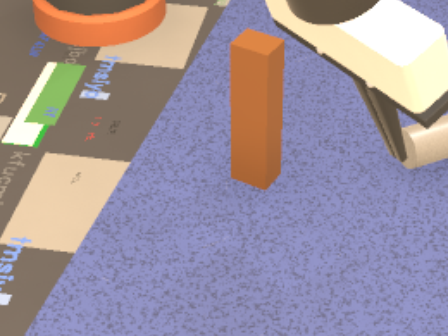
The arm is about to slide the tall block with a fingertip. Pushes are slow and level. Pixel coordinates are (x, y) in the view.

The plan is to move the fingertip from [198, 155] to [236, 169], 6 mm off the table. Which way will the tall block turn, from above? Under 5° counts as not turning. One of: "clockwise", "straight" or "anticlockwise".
anticlockwise
